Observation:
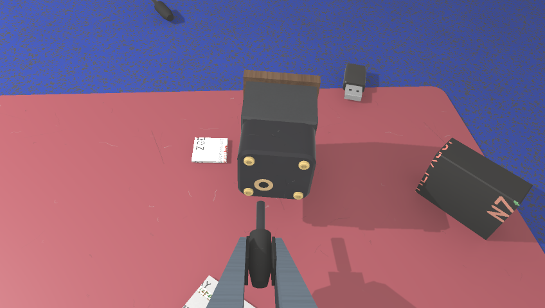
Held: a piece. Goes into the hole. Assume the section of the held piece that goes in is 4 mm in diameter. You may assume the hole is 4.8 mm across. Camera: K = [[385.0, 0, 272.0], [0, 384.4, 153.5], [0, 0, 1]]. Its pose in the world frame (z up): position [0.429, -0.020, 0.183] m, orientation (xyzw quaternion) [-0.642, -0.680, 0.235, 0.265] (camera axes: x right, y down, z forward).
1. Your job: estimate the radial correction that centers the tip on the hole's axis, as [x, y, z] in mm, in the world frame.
[0.0, 0.7, 4.0]
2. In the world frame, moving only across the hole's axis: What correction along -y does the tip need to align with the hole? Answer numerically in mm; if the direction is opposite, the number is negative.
-1
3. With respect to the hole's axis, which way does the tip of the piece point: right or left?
Left
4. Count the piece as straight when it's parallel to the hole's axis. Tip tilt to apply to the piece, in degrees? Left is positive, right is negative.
-3°
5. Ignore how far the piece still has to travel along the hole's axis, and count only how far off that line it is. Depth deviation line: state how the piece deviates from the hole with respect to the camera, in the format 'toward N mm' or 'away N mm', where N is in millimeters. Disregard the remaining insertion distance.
away 4 mm
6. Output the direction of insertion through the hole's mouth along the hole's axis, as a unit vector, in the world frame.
[-1.00, 0.02, 0.00]
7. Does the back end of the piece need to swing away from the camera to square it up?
Yes
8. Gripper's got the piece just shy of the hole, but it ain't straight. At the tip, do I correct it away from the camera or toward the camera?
Toward
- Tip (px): (260, 202)
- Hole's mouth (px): (263, 184)
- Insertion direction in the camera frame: [0.05, -0.75, 0.66]
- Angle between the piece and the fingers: 24 deg
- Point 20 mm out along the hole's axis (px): (260, 221)
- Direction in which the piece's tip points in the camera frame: [-0.01, -0.71, 0.71]
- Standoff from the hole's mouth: 7 mm
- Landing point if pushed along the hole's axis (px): (261, 189)
